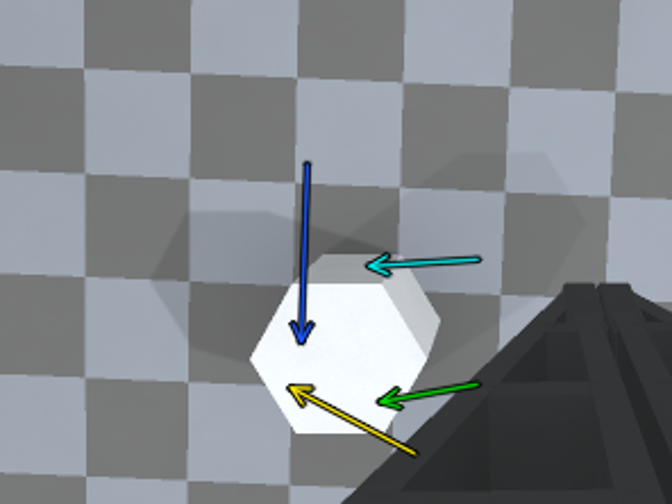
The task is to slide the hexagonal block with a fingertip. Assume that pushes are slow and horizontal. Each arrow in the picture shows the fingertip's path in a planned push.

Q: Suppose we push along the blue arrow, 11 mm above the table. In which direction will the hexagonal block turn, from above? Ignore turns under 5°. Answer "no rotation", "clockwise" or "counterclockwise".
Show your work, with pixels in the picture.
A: The push goes from [307, 163] to [301, 341].
In the picture, it goes mostly down.
The center of mass is at [351, 338]. Projected to the push's height, it's at [356, 330].
The push's line passes left of the center of mass.
Pushing down, left of the center of mass, turns it counterclockwise.
Answer: counterclockwise
